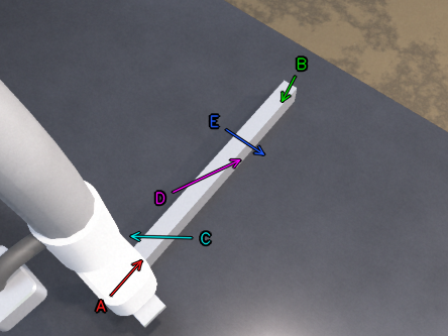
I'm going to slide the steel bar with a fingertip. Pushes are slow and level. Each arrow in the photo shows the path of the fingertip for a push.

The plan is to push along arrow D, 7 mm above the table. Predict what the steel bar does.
It slides along with almost no turn.

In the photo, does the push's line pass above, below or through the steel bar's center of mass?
Through it

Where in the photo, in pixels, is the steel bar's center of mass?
(220, 169)

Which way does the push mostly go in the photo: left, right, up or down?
right
